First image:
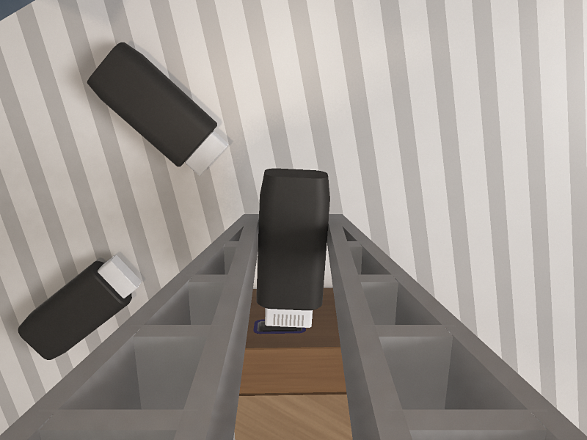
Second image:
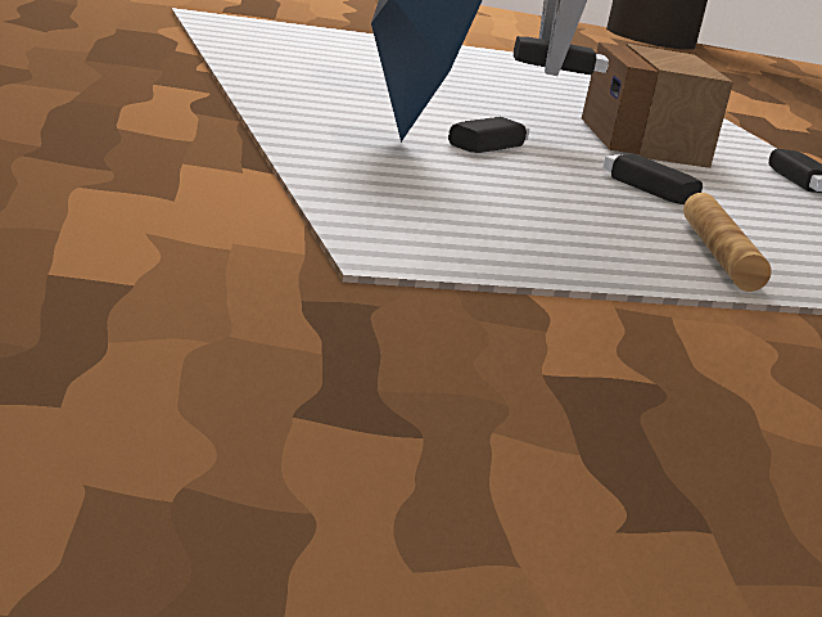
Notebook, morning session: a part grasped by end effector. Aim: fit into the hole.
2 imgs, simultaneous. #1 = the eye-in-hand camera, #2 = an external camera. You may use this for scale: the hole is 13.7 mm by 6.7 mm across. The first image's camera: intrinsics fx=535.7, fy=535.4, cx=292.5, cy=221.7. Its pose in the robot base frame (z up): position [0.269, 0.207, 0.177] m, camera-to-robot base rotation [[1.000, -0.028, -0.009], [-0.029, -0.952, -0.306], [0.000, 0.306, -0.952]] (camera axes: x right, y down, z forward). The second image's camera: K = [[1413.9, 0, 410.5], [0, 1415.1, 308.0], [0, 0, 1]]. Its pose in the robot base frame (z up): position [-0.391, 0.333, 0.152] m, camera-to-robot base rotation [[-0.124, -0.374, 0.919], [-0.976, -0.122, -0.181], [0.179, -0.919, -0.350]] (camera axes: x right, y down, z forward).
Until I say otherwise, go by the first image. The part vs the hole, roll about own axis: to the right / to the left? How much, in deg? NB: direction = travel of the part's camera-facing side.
0°

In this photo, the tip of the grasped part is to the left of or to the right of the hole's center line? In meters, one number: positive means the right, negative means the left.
0.0025

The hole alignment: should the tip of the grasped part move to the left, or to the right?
Left

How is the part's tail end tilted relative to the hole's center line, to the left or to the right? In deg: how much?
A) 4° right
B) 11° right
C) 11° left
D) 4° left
A

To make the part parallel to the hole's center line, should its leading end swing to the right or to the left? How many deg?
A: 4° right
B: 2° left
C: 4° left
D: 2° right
A

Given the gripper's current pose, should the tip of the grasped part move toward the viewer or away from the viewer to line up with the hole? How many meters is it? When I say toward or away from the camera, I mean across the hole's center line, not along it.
0.0098 m away

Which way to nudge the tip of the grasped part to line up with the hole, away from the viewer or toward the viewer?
Away
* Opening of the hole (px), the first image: (279,326)
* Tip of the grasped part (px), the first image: (288,321)
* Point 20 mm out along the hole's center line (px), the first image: (278,266)
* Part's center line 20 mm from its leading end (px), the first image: (291,257)
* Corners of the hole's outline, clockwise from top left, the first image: (258,321), (301,320), (302,331), (256,332)
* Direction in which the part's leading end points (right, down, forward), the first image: [-0.05, 0.95, 0.31]
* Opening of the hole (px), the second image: (615,87)
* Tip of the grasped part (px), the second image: (605,64)
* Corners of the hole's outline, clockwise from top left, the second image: (613,77), (620,83), (617,97), (610,90)
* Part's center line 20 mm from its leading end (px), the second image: (564,56)
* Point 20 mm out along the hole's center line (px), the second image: (575,80)
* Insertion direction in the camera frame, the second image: [0.98, 0.13, 0.17]
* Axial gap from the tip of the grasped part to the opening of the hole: 0.0067 m
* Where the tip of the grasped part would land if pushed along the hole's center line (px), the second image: (618,66)
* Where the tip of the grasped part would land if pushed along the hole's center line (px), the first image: (288,342)

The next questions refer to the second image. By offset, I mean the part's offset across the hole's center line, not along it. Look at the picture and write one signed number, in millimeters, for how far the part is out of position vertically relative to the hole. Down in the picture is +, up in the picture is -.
-10.0 mm

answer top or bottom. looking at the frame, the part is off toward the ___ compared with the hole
top

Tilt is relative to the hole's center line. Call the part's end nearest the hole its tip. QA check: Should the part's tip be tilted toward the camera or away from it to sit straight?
The tip should be tilted 4° away from the camera.
